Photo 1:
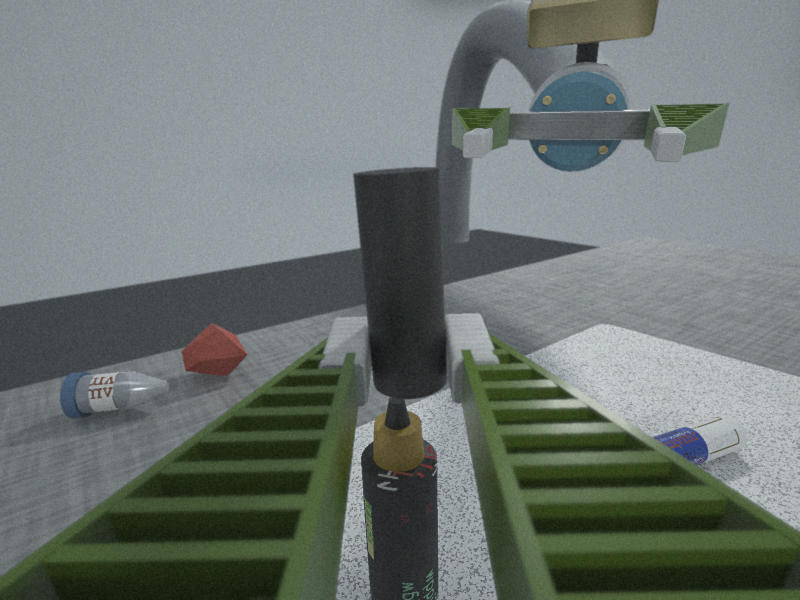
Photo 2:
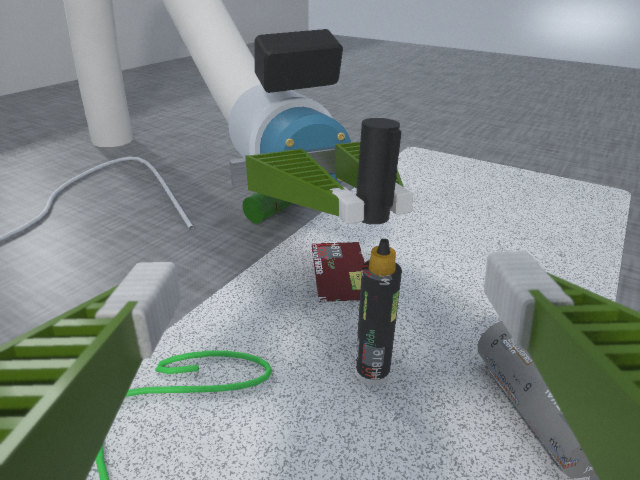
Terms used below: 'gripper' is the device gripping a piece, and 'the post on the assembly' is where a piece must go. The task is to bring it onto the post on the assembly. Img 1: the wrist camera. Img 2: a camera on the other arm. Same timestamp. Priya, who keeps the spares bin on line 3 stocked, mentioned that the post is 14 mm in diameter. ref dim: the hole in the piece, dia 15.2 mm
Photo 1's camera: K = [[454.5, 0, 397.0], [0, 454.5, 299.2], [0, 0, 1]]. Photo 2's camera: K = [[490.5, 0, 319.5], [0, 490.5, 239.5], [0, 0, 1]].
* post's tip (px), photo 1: x=396, y=399
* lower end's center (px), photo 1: x=410, y=380
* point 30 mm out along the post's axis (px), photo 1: x=392, y=289
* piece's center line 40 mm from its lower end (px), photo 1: x=398, y=210
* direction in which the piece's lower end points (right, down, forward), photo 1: [0.07, 0.94, 0.32]
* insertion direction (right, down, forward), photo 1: [0.04, 0.95, 0.30]
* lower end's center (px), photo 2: x=371, y=217
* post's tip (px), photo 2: x=384, y=240
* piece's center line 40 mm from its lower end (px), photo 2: x=379, y=140
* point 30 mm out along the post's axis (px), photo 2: x=389, y=186
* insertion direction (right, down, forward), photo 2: [-0.01, 0.86, 0.51]
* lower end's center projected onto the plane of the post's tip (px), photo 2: x=370, y=234
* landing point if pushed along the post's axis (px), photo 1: x=411, y=416
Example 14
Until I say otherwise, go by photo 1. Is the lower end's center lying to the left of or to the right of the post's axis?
right
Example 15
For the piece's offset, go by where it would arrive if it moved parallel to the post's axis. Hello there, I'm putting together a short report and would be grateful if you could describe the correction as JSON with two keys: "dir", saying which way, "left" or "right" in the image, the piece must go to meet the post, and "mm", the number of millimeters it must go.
{"dir": "left", "mm": 3.6}
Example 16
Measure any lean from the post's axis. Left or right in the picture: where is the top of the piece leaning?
Left
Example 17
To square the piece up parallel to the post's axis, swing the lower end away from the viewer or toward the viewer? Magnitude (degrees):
toward, 1°
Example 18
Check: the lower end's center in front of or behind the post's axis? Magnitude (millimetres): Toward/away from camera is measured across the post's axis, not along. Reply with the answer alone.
in front, 8.3 mm
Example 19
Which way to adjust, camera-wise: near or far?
Far.
